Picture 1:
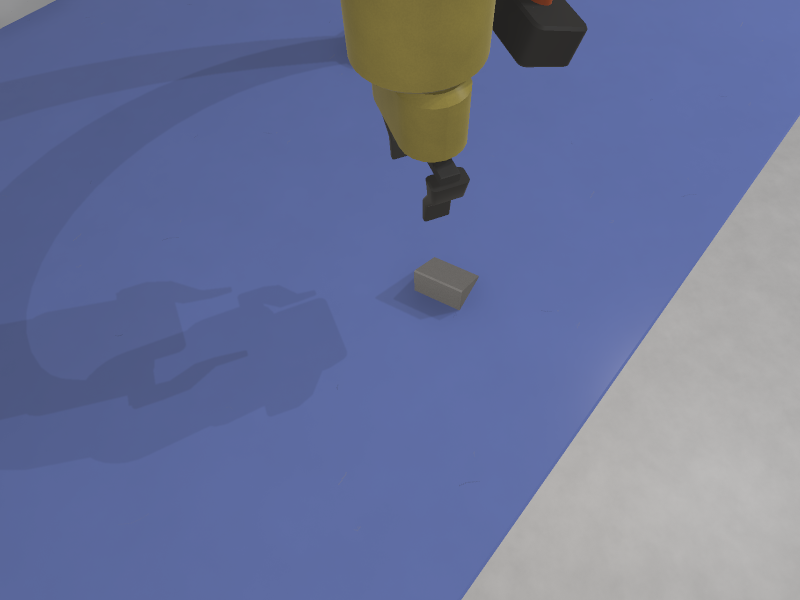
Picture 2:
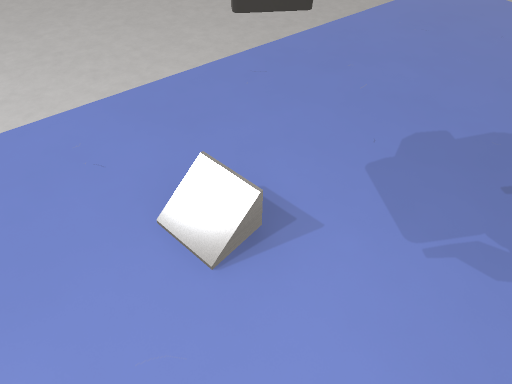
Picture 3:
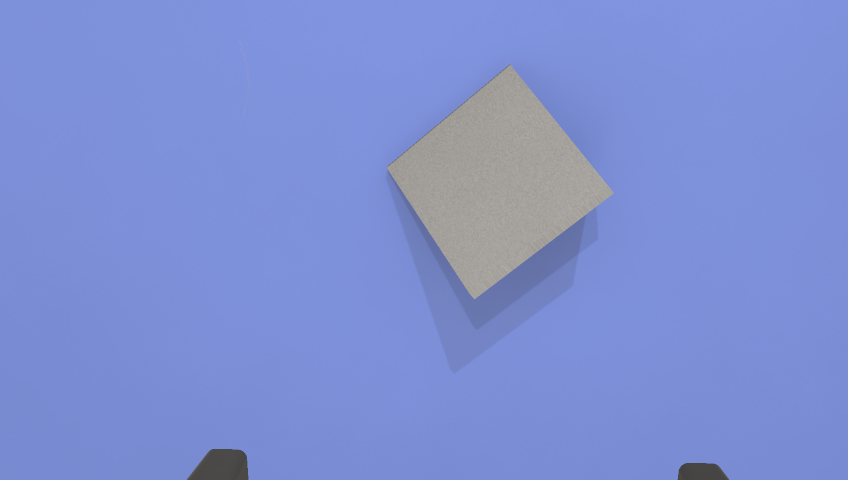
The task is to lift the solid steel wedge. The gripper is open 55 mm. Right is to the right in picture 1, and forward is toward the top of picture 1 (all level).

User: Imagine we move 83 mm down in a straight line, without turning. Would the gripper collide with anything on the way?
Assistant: No.
